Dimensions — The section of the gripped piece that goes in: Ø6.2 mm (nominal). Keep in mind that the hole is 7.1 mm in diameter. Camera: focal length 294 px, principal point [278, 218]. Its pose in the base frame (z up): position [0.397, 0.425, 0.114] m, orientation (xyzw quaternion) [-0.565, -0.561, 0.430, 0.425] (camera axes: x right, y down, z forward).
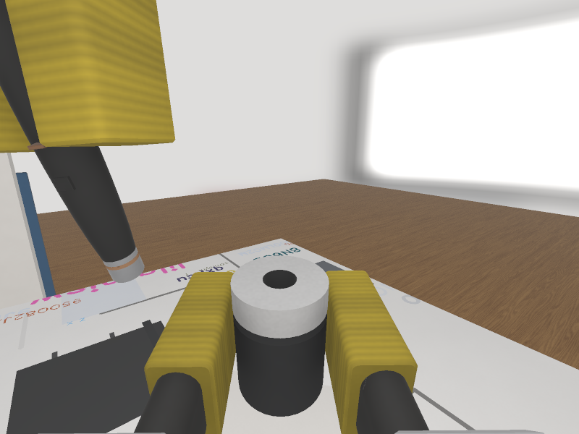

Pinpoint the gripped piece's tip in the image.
[129, 272]
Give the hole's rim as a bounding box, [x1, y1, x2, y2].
[262, 269, 296, 288]
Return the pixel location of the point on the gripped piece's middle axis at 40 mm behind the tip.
[18, 47]
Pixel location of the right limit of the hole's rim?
[295, 275]
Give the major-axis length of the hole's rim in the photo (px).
34 px
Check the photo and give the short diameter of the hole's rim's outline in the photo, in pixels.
19 px
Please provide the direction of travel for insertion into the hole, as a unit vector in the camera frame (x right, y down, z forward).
[0.01, 0.93, 0.36]
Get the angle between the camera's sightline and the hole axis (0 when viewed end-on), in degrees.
57.2°
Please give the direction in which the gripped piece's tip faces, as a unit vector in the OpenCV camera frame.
[0.12, 0.86, 0.50]
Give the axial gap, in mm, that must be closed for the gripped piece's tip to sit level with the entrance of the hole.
1.8 mm
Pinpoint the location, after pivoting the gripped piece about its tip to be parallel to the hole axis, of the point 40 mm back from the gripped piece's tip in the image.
[78, 49]
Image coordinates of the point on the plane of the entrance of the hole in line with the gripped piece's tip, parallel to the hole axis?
[130, 280]
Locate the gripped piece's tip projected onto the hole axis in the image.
[279, 271]
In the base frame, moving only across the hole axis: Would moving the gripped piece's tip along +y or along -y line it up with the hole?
+y
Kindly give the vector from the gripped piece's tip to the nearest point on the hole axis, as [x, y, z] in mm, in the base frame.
[-0.1, 30.7, 0.1]
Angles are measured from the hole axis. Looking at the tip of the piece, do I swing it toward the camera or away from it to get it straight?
Toward
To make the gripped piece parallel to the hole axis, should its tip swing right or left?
left
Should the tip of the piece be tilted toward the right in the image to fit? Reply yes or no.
no
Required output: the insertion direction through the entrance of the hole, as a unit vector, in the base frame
[-0.10, 0.00, -1.00]
